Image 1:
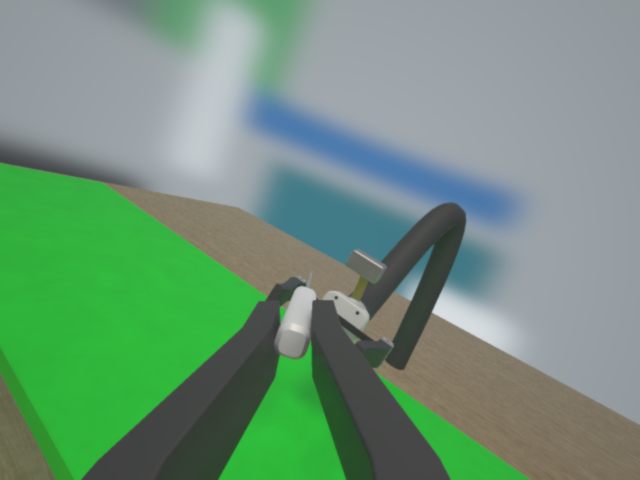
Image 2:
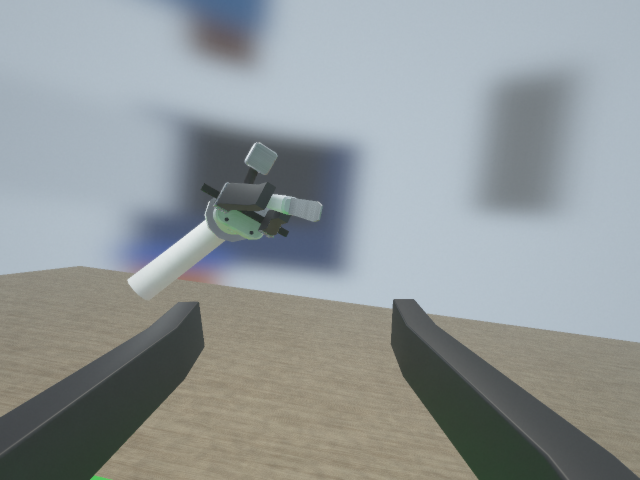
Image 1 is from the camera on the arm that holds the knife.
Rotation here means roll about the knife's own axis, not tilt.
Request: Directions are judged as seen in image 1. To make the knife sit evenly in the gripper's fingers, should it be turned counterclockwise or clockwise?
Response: Counterclockwise
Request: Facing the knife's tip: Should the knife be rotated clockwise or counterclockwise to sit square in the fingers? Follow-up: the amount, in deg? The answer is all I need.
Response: 19° clockwise
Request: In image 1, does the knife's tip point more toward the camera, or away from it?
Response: Away
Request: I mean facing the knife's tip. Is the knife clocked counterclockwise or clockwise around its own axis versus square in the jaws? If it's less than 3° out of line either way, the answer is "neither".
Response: Counterclockwise
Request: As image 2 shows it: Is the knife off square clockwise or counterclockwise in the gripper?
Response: Counterclockwise
